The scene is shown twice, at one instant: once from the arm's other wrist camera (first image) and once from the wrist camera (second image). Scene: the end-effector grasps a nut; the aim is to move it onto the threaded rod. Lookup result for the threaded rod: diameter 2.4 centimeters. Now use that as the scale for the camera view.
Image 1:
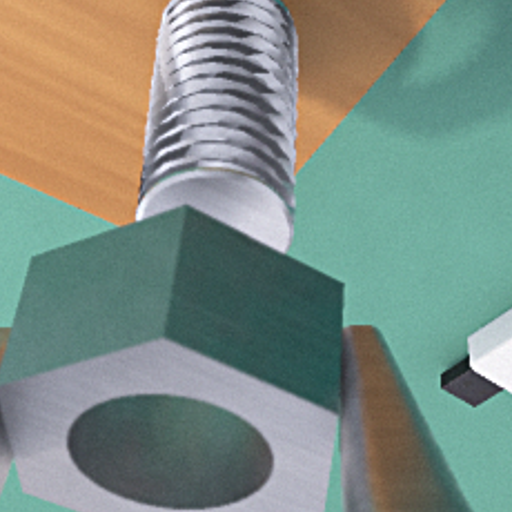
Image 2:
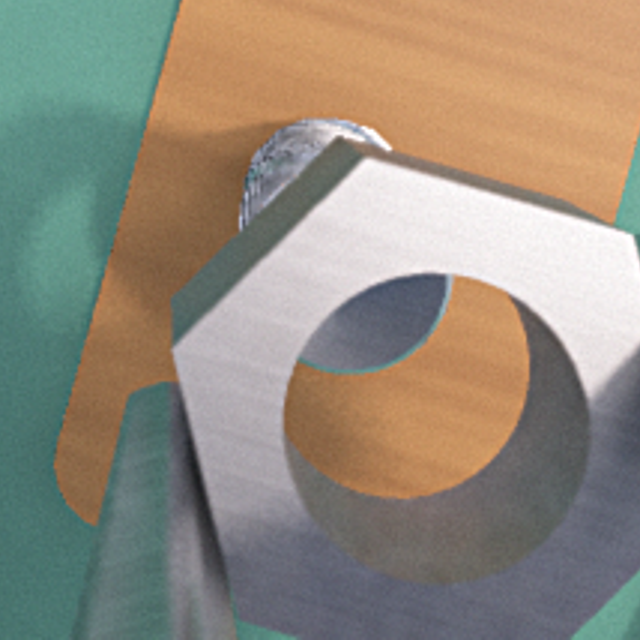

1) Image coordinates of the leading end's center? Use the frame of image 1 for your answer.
(191, 326)
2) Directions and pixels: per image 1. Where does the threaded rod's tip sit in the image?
(215, 232)
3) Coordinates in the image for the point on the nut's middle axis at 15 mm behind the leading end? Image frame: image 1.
(176, 419)
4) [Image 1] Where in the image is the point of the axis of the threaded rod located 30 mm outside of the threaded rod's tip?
(203, 395)
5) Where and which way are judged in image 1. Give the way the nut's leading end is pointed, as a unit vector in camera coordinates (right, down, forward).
[0.04, -0.80, 0.60]
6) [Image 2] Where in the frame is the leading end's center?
(397, 364)
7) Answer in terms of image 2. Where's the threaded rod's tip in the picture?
(347, 270)
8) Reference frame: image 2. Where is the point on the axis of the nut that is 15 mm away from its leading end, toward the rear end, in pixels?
(424, 408)
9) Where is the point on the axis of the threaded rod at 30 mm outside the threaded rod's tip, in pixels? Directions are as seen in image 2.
(369, 338)
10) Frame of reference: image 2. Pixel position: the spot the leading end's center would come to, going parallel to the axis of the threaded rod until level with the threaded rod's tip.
(376, 309)
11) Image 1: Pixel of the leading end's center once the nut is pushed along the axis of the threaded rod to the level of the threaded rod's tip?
(200, 207)
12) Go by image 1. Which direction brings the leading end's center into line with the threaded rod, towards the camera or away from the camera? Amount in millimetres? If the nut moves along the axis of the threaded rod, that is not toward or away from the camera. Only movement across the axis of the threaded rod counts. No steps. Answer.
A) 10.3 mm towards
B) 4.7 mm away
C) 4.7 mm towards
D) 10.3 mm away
B
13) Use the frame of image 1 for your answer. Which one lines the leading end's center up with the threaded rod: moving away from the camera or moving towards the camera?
away
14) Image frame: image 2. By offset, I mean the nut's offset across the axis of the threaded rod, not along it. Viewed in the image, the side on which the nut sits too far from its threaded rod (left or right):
Right
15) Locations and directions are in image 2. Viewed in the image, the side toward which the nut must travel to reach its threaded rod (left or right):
Left
